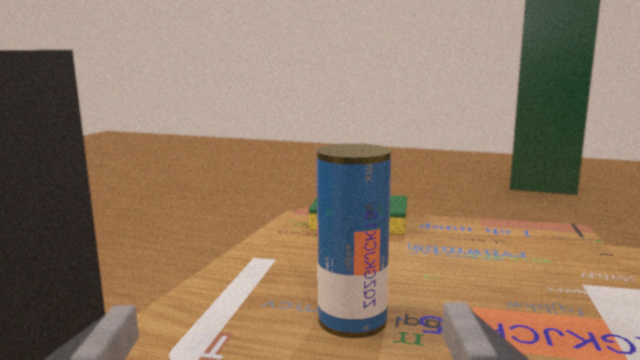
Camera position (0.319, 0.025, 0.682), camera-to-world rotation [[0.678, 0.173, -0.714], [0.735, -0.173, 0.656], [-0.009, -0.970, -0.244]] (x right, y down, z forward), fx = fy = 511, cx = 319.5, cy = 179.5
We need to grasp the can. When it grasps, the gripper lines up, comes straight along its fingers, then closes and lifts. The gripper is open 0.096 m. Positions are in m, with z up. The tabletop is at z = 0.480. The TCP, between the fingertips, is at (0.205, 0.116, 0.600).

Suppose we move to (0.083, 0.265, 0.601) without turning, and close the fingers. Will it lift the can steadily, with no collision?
No.

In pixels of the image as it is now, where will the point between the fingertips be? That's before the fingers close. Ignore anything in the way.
(345, 175)

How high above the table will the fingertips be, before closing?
0.121 m

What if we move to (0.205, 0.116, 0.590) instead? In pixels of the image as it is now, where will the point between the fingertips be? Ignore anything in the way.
(290, 347)

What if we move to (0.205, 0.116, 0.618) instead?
(288, 267)

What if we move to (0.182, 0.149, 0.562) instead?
(320, 354)

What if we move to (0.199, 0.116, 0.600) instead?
(279, 314)

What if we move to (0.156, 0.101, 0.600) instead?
(173, 285)

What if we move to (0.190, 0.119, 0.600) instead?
(269, 300)

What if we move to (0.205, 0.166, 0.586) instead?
(390, 307)
